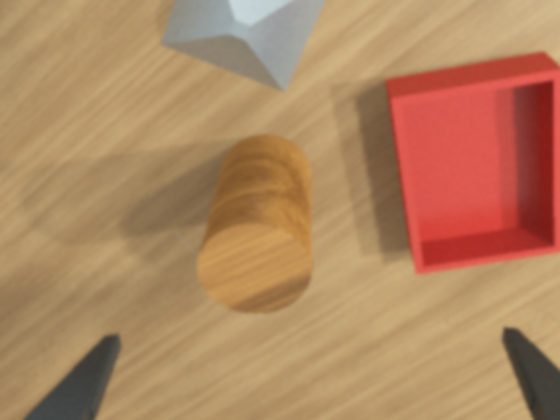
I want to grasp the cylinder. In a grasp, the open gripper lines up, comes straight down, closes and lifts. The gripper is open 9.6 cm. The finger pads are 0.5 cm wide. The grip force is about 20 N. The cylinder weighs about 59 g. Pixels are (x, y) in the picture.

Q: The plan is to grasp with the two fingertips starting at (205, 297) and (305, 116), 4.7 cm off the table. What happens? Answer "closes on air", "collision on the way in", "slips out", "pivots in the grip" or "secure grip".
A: secure grip
